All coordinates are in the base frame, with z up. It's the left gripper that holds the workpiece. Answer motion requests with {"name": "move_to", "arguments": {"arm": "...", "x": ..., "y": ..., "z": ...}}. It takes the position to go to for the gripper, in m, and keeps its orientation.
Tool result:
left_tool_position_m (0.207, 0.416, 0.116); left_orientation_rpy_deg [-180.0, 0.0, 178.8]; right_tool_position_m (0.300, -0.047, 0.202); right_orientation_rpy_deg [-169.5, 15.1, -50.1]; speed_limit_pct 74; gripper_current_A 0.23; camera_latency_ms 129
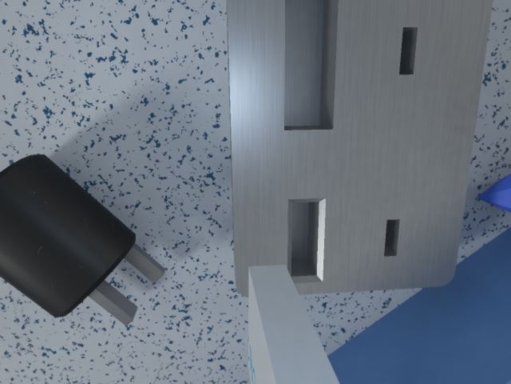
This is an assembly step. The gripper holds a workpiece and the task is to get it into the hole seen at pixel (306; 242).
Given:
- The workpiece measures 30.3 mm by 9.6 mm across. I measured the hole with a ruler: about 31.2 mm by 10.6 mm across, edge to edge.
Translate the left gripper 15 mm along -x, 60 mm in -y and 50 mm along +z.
{"name": "move_to", "arguments": {"arm": "left", "x": 0.192, "y": 0.356, "z": 0.166}}
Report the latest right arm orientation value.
[-169.5, 15.1, -50.1]
